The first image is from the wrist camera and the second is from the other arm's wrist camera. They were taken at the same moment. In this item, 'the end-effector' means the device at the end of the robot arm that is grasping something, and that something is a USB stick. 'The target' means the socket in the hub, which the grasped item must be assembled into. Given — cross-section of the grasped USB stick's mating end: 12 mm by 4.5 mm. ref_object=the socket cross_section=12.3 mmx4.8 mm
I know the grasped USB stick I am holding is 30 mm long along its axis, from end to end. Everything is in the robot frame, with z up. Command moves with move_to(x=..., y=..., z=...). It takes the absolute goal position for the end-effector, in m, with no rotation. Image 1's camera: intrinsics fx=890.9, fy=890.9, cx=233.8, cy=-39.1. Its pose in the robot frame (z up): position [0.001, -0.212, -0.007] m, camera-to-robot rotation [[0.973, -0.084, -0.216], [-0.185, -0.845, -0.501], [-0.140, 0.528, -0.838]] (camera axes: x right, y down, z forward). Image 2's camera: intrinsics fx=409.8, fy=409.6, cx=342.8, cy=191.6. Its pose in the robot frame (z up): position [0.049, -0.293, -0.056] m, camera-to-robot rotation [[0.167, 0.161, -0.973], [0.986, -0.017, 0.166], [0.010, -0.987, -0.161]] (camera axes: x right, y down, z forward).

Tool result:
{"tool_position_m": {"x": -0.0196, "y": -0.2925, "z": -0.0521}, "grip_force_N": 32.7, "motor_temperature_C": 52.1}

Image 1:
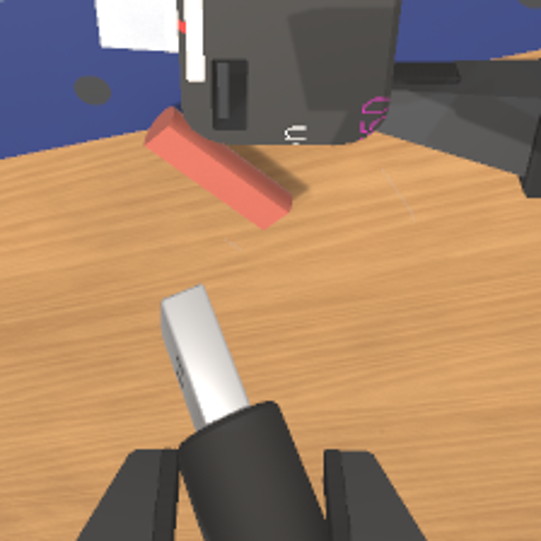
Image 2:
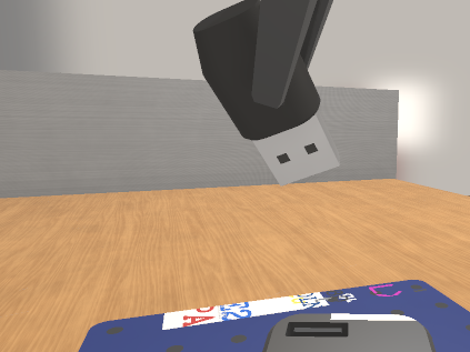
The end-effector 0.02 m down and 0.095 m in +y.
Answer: move_to(x=-0.0196, y=-0.1975, z=-0.0721)
